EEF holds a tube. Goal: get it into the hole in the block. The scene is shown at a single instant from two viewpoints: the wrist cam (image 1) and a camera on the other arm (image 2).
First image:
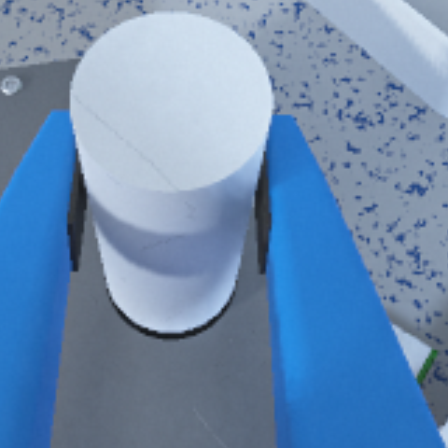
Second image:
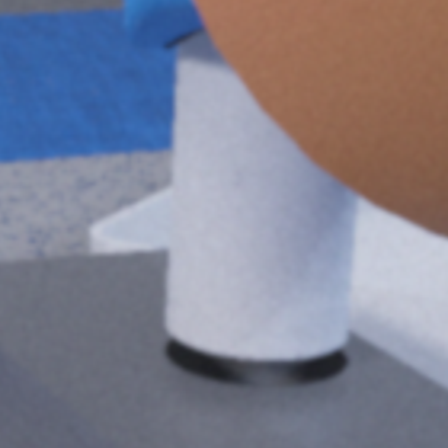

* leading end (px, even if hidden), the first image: (171, 267)
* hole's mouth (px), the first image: (171, 273)
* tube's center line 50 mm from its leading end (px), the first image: (171, 176)
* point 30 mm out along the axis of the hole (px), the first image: (172, 226)
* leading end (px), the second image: (257, 333)
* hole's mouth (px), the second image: (256, 354)
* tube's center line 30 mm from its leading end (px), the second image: (269, 146)
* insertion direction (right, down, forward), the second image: [-0.10, 0.93, 0.36]
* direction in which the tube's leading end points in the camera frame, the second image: [-0.10, 0.93, 0.36]
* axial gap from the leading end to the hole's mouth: 3.4 mm
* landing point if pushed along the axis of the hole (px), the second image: (255, 354)
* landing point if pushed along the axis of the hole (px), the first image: (171, 271)
